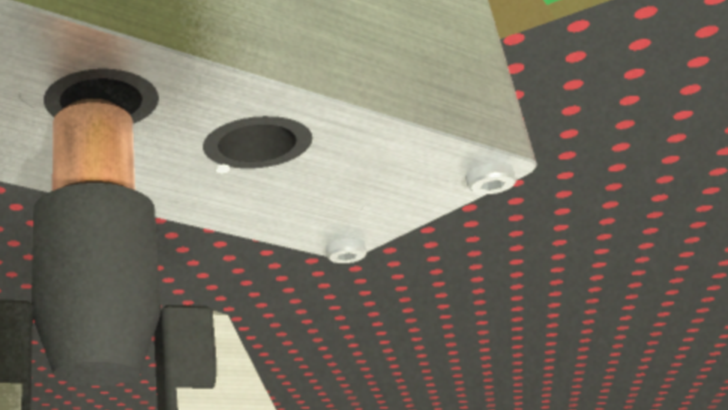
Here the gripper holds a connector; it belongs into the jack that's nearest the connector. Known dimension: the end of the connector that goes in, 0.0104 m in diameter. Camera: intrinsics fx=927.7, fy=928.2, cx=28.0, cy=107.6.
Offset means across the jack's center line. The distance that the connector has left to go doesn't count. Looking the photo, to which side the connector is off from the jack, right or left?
Left
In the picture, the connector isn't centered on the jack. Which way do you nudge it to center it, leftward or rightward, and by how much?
Rightward, 1.1 mm
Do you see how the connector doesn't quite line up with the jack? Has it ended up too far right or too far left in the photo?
It's ended up too far left.
